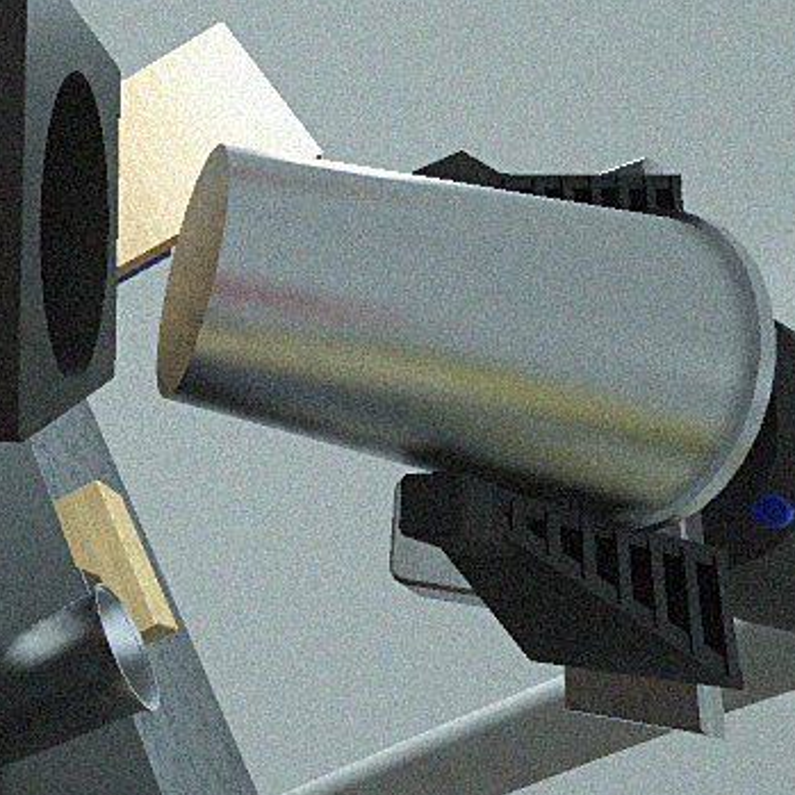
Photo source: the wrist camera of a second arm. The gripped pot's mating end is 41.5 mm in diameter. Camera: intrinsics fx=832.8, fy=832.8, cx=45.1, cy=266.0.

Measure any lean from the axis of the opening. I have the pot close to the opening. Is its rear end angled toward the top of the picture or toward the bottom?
Bottom

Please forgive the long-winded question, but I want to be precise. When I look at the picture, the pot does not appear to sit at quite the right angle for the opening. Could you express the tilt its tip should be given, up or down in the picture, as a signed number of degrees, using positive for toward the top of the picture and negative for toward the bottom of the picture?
-12°

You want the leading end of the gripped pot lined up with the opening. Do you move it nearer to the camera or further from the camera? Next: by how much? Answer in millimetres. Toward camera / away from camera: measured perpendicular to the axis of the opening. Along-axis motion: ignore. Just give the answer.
nearer, 14.2 mm

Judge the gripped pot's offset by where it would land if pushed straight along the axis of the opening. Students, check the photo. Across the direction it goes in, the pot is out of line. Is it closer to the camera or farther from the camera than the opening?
Farther

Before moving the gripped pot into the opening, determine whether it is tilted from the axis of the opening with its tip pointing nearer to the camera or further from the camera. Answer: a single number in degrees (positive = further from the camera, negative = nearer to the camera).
-15

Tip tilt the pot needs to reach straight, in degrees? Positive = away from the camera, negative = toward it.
+15°

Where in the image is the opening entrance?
[80, 227]

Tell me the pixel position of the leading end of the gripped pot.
[189, 270]

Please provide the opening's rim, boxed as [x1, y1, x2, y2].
[40, 71, 108, 381]

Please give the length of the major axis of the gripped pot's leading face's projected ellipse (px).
261 px

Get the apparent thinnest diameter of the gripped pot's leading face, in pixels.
45 px

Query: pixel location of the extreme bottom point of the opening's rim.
[78, 380]

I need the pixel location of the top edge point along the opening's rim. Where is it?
[82, 74]

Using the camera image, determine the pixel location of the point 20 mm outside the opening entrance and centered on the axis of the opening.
[217, 228]

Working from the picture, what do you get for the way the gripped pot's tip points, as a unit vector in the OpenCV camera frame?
[-0.98, -0.22, 0.00]

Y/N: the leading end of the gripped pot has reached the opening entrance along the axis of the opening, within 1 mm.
no

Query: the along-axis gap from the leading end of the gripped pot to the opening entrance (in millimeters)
14.8 mm

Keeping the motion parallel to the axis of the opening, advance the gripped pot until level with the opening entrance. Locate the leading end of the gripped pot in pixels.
[98, 268]
